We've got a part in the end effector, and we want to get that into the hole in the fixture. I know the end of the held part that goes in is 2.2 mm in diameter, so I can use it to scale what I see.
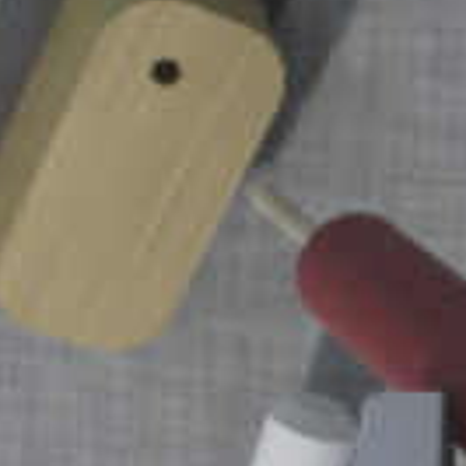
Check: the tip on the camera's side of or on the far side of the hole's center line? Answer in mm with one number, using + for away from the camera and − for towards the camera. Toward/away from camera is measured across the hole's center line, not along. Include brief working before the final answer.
Tip at (251, 186), hole at (166, 72)
Gap along the axis ≈ 3.7 mm
Pushed straight in, it lands at (245, 167)
Its miss has a component of 111.9 px away from the camera
Scale that way ≈ 9.62 px/mm
Offset = 111.9 / 9.62 = 11.6 mm
Answer: 11.6

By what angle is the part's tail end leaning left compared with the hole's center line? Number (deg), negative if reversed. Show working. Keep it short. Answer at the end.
Tip at (251, 186)
30 mm back along its center line: (373, 287)
If it were straight, that would be at (301, 359)
The difference has a component of 87.3 px right
At about 12.08 px/mm, that's 87.3 / 12.08 = 7.2 mm
Its tail end leans asin(7.2 / 30) = 14° that way, so its tip points left
Answer: -14

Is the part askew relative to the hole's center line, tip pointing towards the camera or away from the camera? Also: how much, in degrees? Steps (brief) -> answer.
Tip at (251, 186)
30 mm back along its center line: (373, 287)
If it were straight, that would be at (301, 359)
The difference has a component of 43.9 px towards the camera
At about 10.09 px/mm, that's 43.9 / 10.09 = 4.4 mm
Its tail end leans asin(4.4 / 30) = 8° that way, so its tip points away from the camera
Answer: 8° away
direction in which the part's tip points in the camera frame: [-0.43, -0.38, 0.82]
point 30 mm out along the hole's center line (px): (206, 234)
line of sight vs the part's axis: 25°
